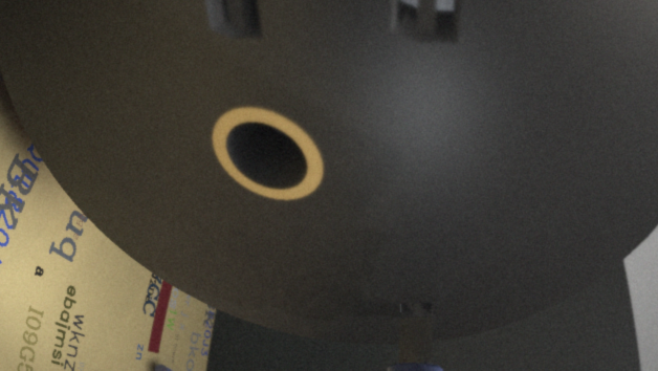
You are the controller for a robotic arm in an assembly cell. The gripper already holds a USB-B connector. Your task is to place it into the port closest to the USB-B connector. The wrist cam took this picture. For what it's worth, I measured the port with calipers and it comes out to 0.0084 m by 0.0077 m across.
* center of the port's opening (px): (416, 309)
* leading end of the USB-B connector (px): (416, 322)
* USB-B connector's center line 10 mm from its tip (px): (415, 360)
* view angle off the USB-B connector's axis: 67°

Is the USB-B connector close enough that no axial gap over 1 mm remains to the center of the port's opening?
no
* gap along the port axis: 0.36 cm
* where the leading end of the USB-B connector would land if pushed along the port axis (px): (416, 309)
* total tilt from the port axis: 0°
